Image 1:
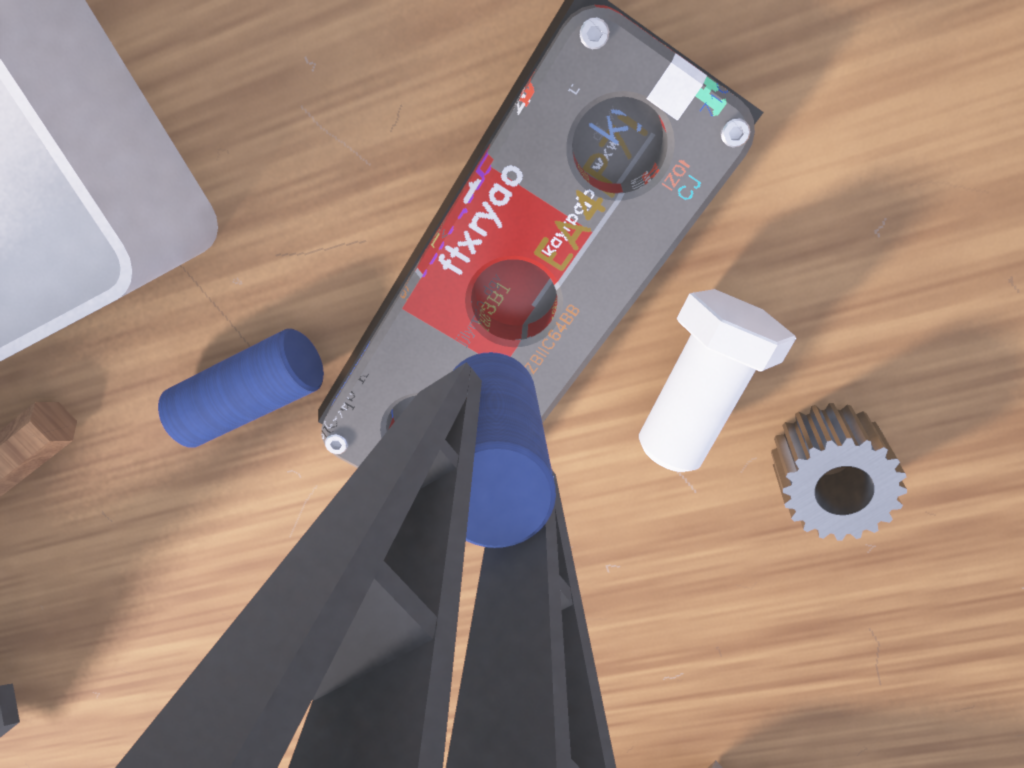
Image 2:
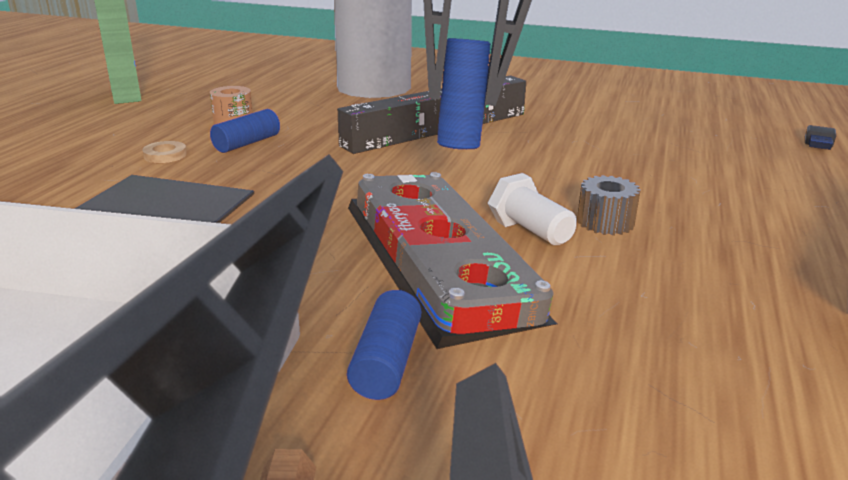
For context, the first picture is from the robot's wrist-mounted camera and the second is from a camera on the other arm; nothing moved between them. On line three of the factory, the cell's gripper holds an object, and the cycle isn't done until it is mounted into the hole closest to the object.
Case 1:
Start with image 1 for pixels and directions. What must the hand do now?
Tilt the object's tail end 4.5° left and 7.2° away from the camera, pivoting on its tip. Move the object 2.3 mm right and 4.0 mm towards the camera. Then push it straight in.
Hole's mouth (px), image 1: [513, 302]
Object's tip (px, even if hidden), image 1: [489, 394]
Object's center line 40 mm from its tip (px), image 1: [496, 494]
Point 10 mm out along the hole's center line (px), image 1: [511, 319]
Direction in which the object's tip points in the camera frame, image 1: [-0.05, -0.35, 0.94]
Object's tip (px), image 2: [458, 146]
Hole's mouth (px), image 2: [443, 226]
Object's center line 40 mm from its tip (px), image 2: [468, 42]
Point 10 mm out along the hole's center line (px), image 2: [446, 205]
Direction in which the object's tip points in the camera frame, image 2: [-0.08, 0.95, 0.29]
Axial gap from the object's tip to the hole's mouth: 37.7 mm
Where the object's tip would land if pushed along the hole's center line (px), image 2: [446, 231]
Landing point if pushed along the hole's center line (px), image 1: [501, 317]
